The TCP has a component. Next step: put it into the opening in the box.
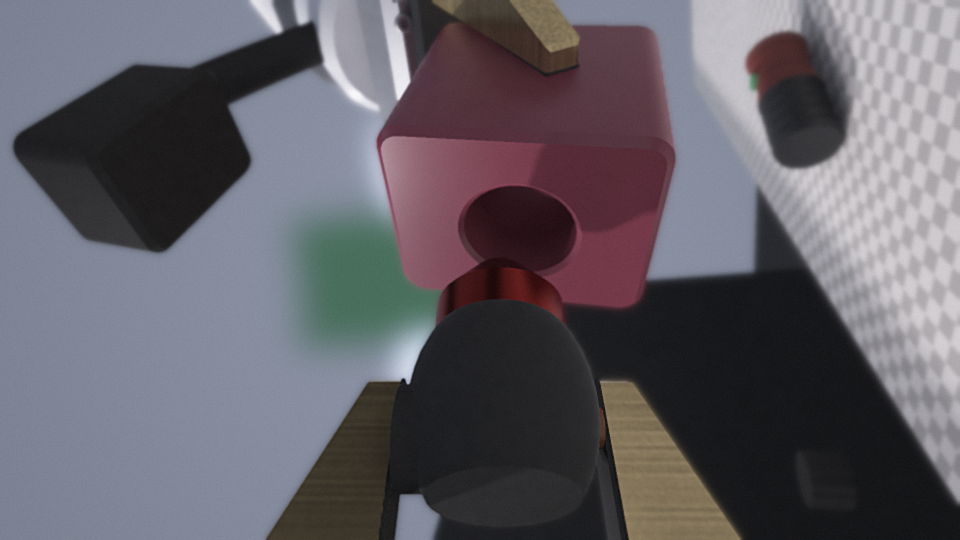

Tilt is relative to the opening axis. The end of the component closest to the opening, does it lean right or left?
It leans left.

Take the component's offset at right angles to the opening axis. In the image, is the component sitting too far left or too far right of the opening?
Left

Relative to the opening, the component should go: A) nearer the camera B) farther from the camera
A

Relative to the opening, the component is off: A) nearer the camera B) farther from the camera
B
